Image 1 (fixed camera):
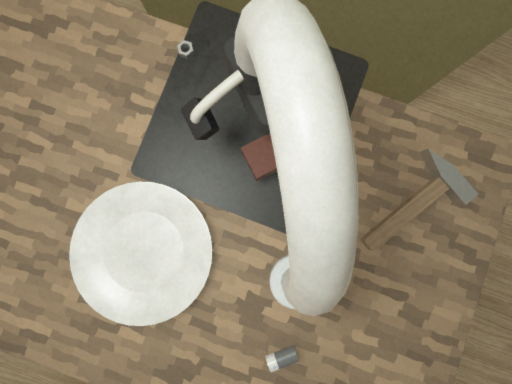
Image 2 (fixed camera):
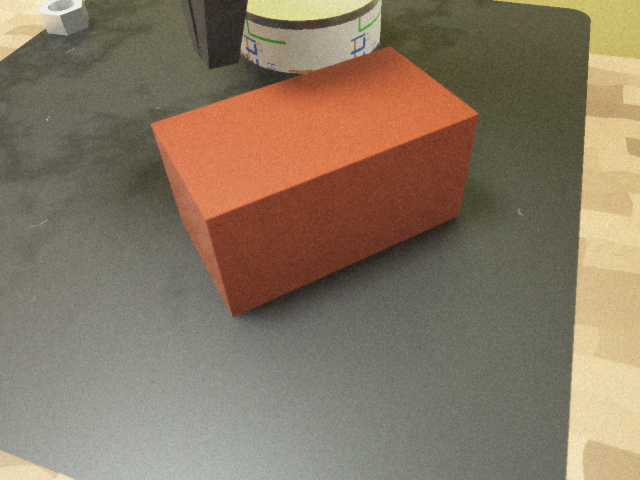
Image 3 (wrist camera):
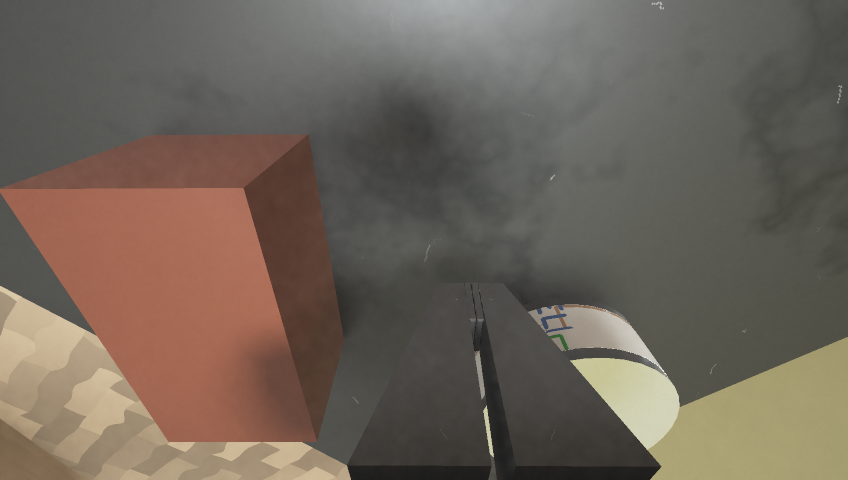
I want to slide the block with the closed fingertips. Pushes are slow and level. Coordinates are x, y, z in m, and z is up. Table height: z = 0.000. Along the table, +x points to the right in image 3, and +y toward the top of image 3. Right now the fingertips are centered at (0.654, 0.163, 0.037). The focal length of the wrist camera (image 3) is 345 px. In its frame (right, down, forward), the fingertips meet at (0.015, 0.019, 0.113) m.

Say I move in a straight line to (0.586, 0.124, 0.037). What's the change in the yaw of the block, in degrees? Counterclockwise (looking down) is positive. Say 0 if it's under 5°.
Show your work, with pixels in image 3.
The push goes from (469, 297) to (285, 375).
In image 3, it goes mostly left.
The center of mass is at (236, 293). Projected to the push's height, it's at (220, 314).
The push's line passes below the center of mass.
Pushing left, below the center of mass, turns it clockwise.
Answer: -26

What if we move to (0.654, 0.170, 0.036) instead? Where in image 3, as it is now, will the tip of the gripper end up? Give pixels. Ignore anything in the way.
(470, 278)

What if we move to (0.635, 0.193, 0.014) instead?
(412, 185)

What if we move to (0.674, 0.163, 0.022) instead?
(521, 271)

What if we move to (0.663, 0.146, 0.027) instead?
(488, 316)

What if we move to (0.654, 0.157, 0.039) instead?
(468, 316)

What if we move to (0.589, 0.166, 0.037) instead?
(268, 288)
